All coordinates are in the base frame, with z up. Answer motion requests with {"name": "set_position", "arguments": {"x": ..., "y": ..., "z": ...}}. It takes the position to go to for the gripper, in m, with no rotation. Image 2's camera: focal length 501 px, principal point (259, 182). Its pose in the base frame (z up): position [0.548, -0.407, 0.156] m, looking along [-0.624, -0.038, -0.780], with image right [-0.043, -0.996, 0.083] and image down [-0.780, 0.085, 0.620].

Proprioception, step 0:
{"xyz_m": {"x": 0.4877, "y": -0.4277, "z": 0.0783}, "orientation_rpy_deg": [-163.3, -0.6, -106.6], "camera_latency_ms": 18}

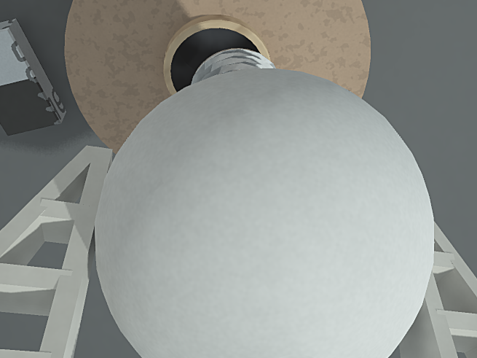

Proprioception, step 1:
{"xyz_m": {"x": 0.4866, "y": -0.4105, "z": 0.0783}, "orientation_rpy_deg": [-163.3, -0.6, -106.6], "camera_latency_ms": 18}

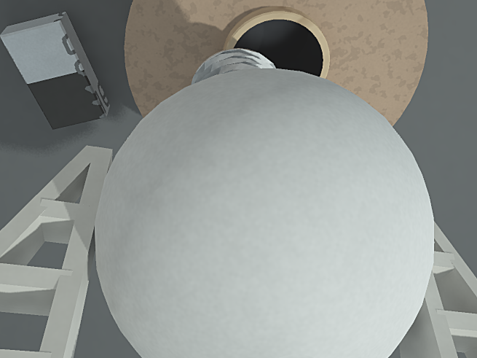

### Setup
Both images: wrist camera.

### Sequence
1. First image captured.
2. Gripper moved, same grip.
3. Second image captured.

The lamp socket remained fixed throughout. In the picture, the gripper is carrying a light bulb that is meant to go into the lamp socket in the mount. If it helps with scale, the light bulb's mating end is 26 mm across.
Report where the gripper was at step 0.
{"x": 0.4877, "y": -0.4277, "z": 0.0783}
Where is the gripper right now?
{"x": 0.4866, "y": -0.4105, "z": 0.0783}
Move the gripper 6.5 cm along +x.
{"name": "set_position", "arguments": {"x": 0.5516, "y": -0.4105, "z": 0.0783}}
